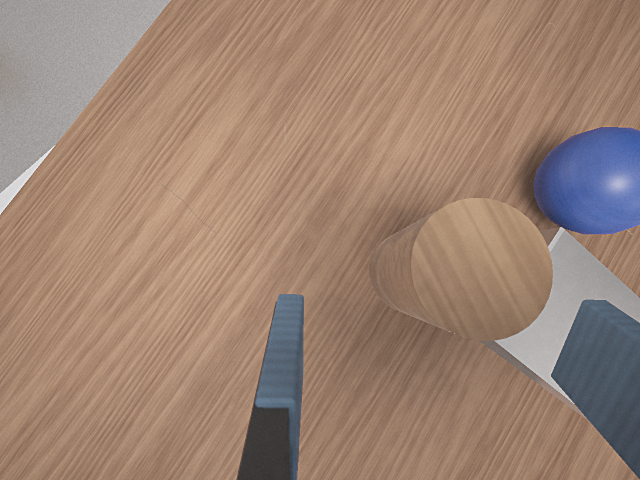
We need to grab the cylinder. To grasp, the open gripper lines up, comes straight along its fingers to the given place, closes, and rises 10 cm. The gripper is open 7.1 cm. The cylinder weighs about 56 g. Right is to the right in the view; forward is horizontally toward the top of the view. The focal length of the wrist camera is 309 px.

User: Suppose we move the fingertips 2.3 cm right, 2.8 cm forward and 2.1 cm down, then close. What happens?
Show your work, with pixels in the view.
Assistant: Open fingertips: [370, 241] and [571, 245]
Their height above the table: 5.1 cm
Way in: clear.
The fingers overlap it by 2.8 cm from their tips.
Width at the pads: 4.1 cm
Once gripped, the pads press on it head-on.
Weight: about 56 g
Center of mass: [436, 270]
The pads can hold that.
Answer: It's held firmly, and lifts cleanly.

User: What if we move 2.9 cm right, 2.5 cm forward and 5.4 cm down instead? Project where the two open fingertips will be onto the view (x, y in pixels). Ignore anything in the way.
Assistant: [373, 256] and [528, 259]

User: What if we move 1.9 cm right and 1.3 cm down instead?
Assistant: [367, 327] and [592, 331]
